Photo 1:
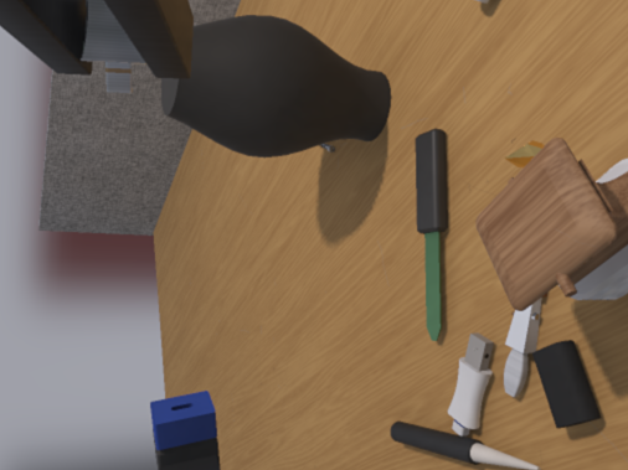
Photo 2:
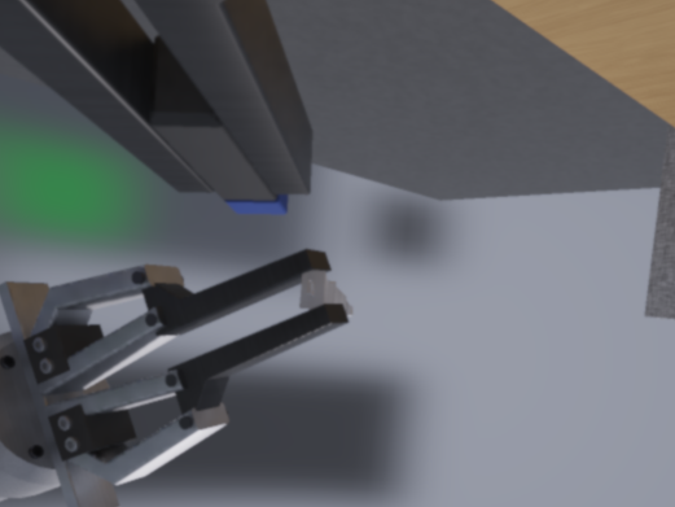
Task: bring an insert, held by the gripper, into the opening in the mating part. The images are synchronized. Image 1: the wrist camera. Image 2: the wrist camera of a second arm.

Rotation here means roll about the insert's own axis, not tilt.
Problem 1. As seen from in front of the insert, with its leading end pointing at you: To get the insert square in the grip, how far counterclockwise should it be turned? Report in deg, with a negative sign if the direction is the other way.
23

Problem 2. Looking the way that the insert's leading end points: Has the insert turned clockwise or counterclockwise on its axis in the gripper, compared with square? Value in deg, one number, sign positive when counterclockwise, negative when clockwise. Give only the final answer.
23

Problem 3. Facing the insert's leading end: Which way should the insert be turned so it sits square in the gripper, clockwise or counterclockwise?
counterclockwise
